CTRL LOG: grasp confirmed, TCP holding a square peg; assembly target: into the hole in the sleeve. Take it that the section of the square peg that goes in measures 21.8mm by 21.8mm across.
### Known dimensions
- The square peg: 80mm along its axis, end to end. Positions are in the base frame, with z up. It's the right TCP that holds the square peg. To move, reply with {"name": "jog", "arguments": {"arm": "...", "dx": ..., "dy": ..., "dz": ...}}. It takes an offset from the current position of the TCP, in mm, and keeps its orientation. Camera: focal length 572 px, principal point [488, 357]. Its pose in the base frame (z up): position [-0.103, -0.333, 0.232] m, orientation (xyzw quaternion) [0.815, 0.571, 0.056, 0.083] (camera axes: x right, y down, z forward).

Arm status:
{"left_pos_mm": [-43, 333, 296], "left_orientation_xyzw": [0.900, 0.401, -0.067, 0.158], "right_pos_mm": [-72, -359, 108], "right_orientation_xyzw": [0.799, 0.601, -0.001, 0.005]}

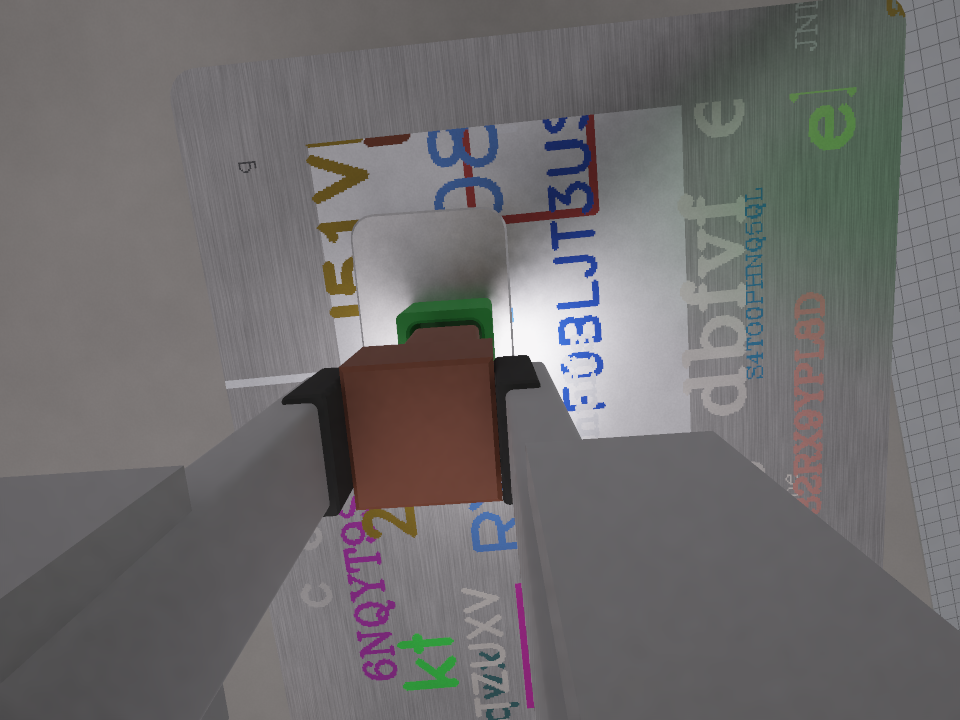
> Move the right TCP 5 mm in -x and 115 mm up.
{"name": "jog", "arguments": {"arm": "right", "dx": -5, "dy": 0, "dz": 115}}
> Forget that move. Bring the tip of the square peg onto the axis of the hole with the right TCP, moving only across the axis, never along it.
{"name": "jog", "arguments": {"arm": "right", "dx": 0, "dy": -1, "dz": 0}}
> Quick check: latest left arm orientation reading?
[0.900, 0.401, -0.067, 0.158]
